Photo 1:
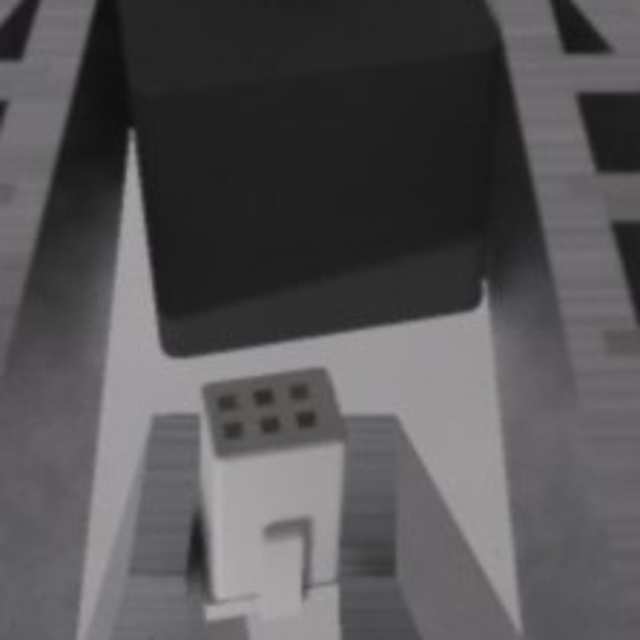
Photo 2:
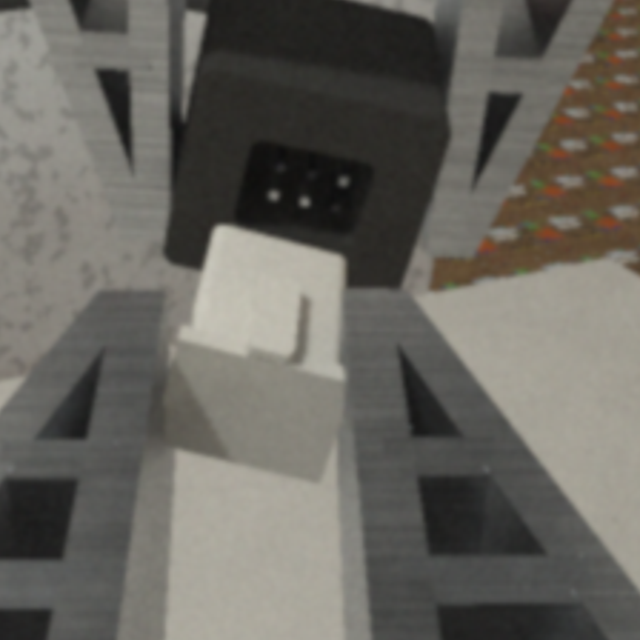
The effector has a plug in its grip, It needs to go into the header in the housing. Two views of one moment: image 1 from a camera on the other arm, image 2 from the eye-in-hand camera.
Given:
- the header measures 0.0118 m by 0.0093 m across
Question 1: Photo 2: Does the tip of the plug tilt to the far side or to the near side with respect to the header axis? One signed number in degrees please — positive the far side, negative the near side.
+4

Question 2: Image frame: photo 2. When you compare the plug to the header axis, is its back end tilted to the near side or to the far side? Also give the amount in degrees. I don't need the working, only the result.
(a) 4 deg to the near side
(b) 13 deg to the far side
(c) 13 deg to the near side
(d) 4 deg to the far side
a

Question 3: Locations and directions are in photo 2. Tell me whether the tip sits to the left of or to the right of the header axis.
left

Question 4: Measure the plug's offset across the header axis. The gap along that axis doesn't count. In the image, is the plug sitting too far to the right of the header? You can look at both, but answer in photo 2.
No

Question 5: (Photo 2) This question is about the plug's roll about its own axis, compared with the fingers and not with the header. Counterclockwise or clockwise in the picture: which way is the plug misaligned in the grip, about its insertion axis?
clockwise

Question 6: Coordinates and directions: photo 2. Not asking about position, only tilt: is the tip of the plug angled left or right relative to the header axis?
right

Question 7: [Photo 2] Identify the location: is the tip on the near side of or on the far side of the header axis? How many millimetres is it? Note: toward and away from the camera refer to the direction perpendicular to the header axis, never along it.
near side, 2 mm

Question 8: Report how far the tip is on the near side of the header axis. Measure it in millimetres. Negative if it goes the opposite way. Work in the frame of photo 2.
+2

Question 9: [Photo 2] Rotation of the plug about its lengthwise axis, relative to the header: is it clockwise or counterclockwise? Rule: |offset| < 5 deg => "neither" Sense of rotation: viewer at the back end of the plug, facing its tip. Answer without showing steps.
neither

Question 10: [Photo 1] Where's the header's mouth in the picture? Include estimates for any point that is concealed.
(302, 231)

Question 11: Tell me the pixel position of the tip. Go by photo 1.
(273, 410)

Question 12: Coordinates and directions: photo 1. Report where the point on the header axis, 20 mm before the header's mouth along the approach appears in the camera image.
(307, 400)

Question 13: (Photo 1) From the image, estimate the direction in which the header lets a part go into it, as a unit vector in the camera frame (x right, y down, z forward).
[0.01, -0.81, -0.59]

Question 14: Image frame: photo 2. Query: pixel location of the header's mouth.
(303, 195)

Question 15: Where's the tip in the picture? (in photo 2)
(269, 283)

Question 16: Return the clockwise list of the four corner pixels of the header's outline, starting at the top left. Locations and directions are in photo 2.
(252, 137), (377, 165), (352, 249), (231, 224)

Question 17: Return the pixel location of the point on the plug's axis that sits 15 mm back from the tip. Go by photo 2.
(256, 379)

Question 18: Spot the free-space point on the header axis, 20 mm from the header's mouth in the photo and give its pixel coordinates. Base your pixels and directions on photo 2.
(302, 314)

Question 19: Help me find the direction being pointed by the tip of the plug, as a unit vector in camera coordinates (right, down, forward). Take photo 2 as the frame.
[0.03, -0.52, 0.85]

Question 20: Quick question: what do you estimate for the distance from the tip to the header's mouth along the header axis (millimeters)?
19 mm

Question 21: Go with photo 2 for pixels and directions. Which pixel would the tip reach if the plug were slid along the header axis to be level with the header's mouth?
(274, 175)

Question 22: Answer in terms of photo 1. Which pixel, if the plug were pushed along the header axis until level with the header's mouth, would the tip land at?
(264, 250)

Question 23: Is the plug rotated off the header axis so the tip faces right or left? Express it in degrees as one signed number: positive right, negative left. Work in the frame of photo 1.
+3

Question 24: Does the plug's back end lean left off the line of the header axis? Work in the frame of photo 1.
yes
